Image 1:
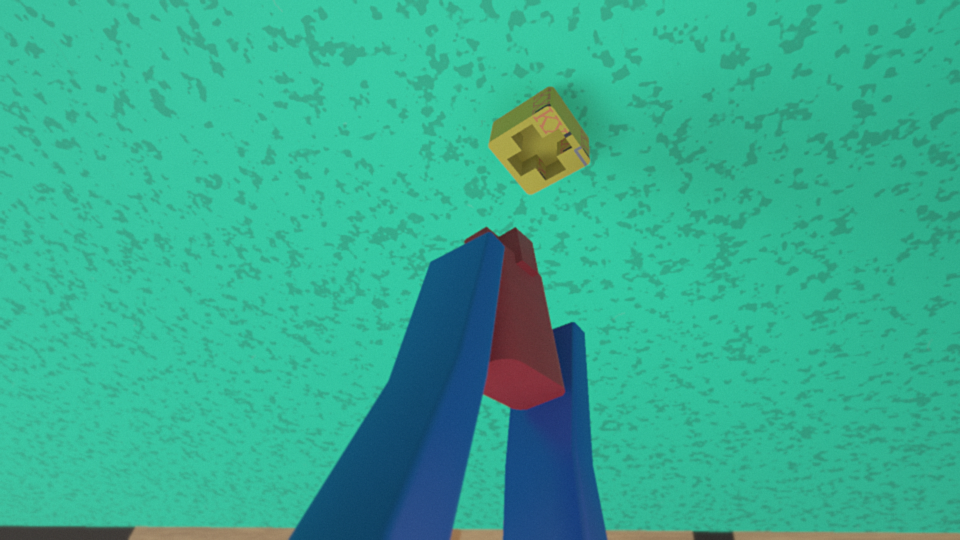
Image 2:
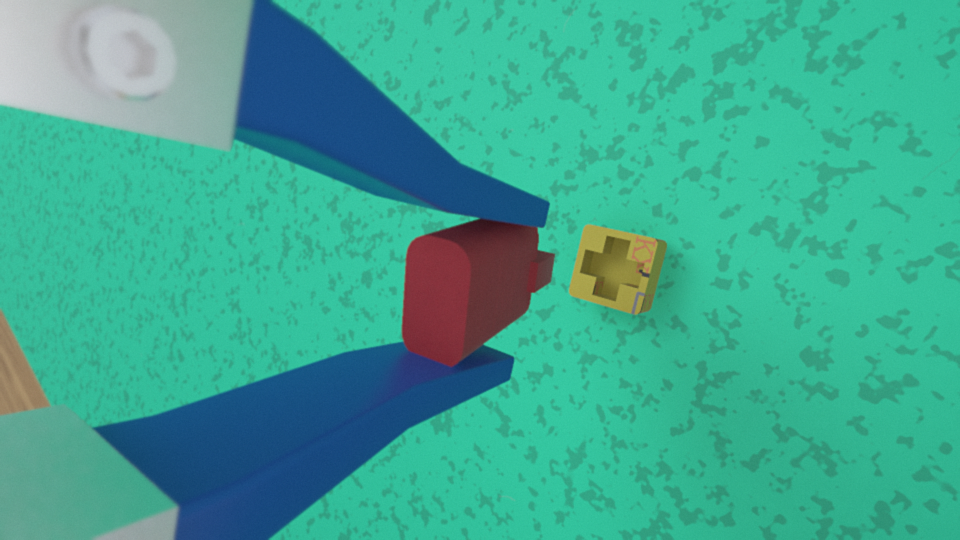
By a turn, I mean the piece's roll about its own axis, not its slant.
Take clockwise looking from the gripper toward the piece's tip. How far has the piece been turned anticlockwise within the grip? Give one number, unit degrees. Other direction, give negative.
+0.6

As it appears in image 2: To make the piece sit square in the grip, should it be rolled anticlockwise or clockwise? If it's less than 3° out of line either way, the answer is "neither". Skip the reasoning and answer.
neither
